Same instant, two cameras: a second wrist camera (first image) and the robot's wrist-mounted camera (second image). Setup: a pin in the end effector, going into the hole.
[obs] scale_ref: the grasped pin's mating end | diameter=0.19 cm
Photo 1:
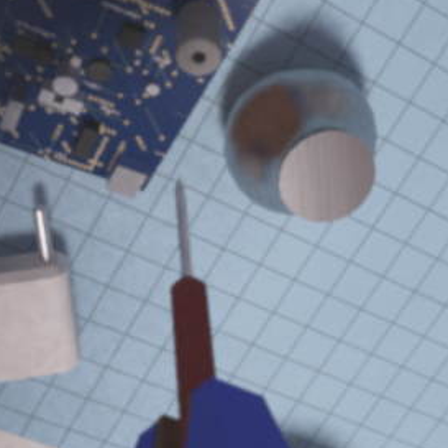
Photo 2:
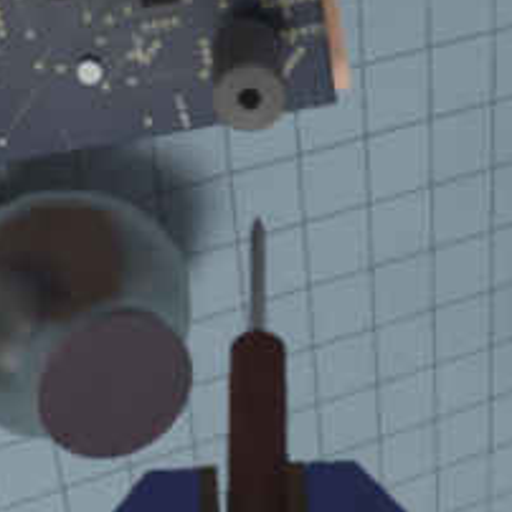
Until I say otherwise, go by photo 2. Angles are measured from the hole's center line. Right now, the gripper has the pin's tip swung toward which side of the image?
Right

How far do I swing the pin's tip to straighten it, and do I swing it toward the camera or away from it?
8.3°, away from the camera

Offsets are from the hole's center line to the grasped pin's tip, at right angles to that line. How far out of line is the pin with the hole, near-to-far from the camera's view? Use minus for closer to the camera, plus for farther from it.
-4 mm

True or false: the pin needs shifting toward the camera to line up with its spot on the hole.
False
